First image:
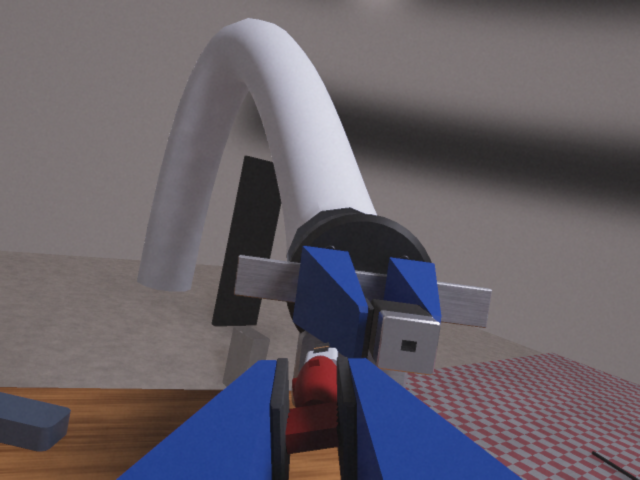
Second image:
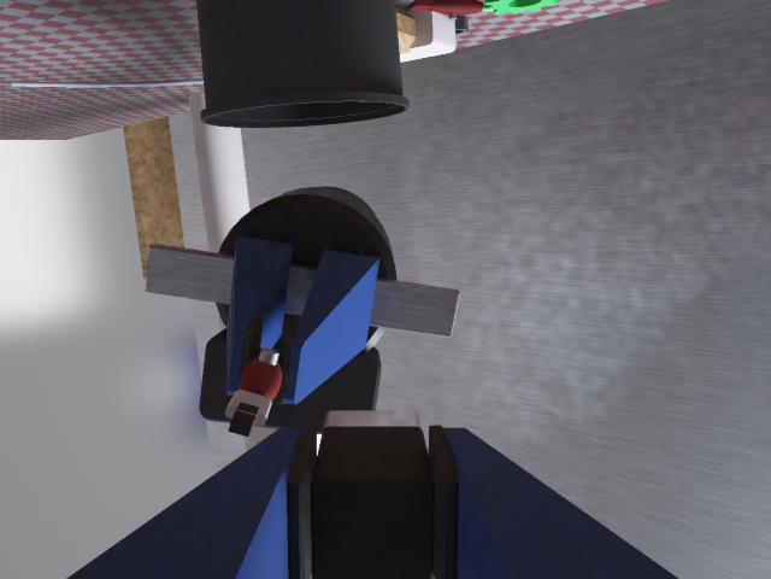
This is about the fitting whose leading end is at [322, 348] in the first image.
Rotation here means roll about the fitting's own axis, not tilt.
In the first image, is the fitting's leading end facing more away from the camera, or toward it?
away
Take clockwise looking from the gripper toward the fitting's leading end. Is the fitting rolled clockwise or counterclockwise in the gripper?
counterclockwise
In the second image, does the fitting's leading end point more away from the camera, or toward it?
toward
